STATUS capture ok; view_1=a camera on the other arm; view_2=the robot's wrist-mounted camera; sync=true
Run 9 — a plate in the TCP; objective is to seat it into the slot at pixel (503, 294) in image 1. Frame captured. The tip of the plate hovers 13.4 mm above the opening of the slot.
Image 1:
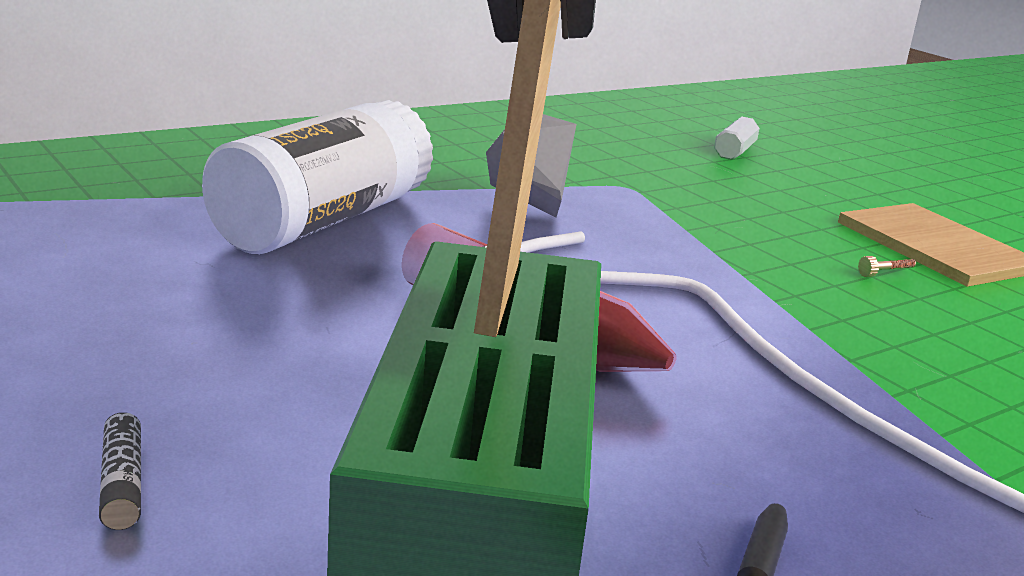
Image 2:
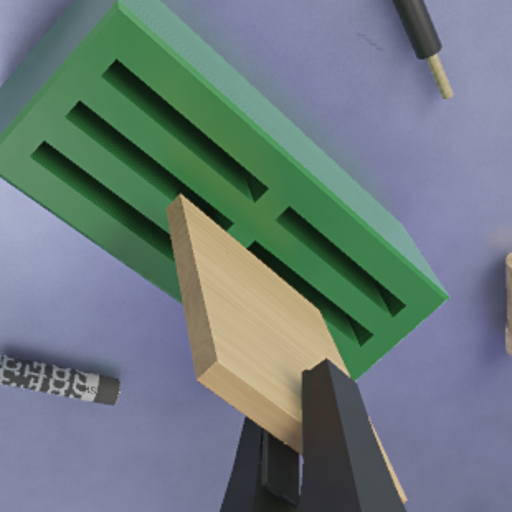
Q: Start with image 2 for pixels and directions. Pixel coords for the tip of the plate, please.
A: [246, 261]

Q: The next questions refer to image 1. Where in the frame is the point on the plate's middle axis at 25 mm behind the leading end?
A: [511, 206]

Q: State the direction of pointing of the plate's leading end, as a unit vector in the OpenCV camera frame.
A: [-0.15, 0.92, 0.35]

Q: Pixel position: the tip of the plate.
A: [497, 296]

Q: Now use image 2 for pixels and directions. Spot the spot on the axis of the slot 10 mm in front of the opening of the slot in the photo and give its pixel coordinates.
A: [156, 189]

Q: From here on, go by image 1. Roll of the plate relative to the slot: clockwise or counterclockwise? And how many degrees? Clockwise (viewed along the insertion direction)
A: 1° clockwise

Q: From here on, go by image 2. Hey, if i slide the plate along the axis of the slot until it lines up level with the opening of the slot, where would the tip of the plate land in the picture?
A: [239, 238]

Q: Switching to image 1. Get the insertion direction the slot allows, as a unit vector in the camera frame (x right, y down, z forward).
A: [-0.09, 0.91, 0.41]

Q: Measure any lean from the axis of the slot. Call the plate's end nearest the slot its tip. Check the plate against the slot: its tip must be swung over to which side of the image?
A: Right

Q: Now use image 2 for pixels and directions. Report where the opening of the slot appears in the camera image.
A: [154, 173]

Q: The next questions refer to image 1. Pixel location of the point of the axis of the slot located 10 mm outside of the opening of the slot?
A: [507, 262]

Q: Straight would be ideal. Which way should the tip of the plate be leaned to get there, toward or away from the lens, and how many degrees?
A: Away from the lens, 3°

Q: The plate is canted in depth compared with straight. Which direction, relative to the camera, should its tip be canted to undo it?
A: Away from the camera

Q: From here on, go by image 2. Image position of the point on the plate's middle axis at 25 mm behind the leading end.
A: [260, 303]

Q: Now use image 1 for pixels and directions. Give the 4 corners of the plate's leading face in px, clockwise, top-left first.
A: [498, 262], [517, 265], [496, 337], [473, 333]

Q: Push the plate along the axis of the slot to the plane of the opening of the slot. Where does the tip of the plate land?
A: [493, 341]

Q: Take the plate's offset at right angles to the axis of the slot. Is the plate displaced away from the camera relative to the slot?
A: No

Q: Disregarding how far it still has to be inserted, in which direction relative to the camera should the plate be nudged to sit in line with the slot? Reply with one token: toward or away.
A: away

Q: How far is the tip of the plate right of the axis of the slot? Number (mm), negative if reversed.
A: -2

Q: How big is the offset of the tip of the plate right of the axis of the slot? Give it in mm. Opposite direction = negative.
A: -2

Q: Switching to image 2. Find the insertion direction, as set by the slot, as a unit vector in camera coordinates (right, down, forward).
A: [-0.21, -0.54, 0.82]
